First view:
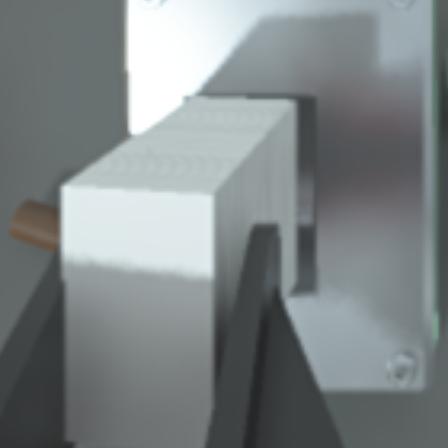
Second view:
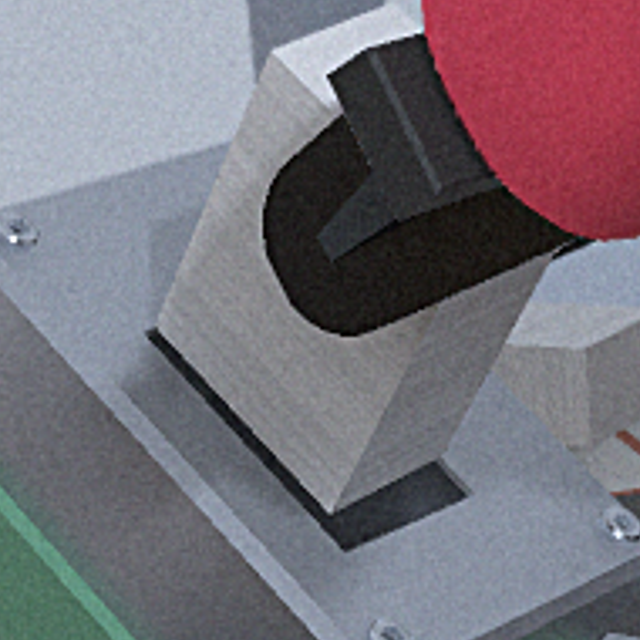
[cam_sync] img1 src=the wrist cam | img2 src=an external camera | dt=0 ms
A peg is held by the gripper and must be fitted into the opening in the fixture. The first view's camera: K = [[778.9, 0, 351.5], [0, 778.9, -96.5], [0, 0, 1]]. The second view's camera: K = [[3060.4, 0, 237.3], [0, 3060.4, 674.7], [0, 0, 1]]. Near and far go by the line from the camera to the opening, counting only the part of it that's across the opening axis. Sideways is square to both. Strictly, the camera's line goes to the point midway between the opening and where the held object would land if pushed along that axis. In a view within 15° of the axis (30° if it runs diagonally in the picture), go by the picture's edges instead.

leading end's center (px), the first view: (243, 187)
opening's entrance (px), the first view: (249, 196)
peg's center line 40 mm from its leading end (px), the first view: (141, 313)
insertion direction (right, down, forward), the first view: [0.03, -0.02, 1.00]
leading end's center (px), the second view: (299, 390)
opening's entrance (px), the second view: (310, 414)
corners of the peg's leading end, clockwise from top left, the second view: (154, 325), (269, 273), (443, 454), (330, 514)
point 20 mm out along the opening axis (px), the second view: (387, 286)
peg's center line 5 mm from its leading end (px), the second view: (313, 360)
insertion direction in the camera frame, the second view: [-0.40, 0.62, 0.67]
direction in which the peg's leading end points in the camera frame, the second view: [-0.30, 0.58, 0.76]
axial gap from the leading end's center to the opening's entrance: 1.8 mm
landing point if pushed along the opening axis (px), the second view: (292, 401)
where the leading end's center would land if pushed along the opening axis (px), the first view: (244, 183)
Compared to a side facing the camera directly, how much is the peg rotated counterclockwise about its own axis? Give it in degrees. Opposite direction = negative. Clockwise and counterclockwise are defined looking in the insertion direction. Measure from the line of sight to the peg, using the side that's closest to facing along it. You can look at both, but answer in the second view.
-28
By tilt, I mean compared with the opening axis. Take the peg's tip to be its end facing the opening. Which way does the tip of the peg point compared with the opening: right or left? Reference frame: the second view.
Right
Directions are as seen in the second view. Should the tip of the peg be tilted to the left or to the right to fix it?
The tip should be tilted to the left.
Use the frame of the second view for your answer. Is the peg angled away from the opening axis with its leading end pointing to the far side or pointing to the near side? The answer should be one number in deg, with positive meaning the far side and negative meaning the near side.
7
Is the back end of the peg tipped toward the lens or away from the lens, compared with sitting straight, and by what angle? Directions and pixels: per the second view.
Toward the lens, 7°
